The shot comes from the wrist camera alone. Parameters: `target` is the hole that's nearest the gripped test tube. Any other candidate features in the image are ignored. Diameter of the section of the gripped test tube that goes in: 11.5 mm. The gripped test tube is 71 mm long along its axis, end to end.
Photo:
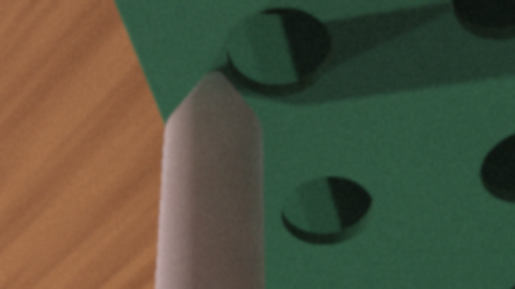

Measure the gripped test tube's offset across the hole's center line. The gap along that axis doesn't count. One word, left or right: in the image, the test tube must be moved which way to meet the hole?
right
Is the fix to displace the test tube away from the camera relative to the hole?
No
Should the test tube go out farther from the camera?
No
